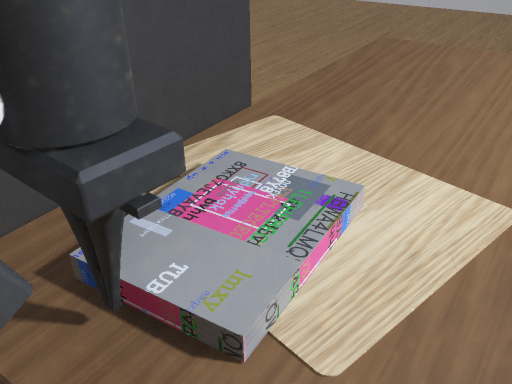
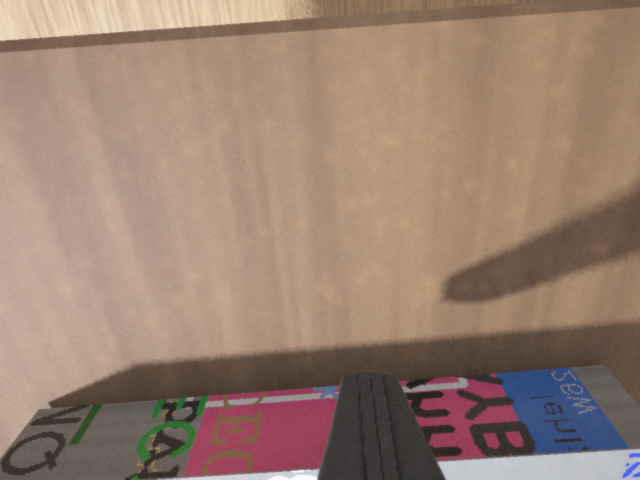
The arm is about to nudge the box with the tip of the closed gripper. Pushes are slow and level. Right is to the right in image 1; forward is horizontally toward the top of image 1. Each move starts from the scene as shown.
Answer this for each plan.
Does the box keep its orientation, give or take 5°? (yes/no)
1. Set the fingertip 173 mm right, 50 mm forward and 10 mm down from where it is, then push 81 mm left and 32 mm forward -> yes
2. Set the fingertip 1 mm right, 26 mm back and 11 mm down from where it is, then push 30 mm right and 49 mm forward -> yes
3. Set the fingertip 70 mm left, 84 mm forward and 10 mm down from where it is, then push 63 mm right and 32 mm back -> no
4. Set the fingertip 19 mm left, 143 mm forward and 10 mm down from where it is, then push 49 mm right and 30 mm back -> yes
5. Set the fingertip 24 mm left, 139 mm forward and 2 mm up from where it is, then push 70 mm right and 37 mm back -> yes
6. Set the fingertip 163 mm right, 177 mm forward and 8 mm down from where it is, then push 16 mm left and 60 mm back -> no
